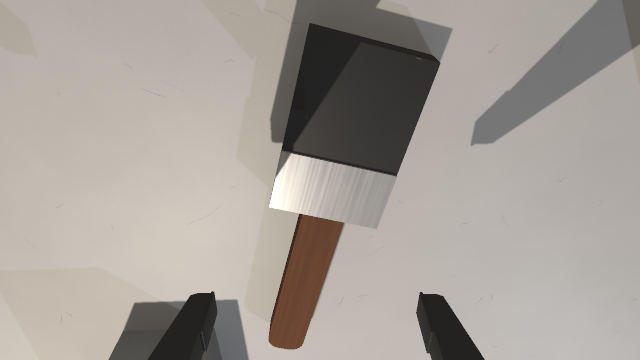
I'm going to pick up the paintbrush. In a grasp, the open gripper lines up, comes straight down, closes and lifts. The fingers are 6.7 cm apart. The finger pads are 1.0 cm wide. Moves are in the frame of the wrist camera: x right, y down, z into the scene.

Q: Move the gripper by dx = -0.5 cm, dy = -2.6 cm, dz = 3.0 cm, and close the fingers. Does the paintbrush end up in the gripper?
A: No

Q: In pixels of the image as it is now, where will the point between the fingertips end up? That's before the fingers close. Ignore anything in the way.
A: (305, 216)

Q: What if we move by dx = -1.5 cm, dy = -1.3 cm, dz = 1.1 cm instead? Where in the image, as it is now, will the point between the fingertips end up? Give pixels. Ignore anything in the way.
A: (276, 255)

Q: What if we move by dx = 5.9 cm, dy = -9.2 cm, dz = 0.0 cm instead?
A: (494, 25)
